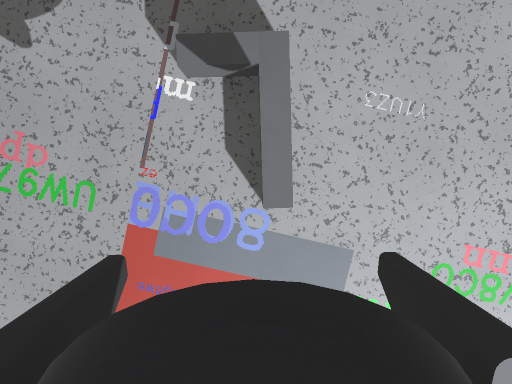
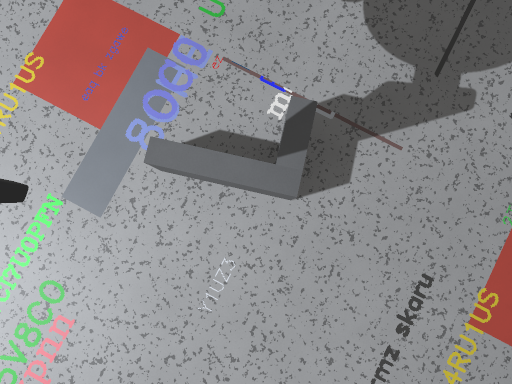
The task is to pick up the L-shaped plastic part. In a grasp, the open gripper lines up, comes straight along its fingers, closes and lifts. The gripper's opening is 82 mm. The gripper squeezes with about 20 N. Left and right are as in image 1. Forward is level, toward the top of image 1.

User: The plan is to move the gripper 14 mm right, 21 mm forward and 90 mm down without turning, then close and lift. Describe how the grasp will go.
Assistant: It's held firmly, and lifts cleanly.
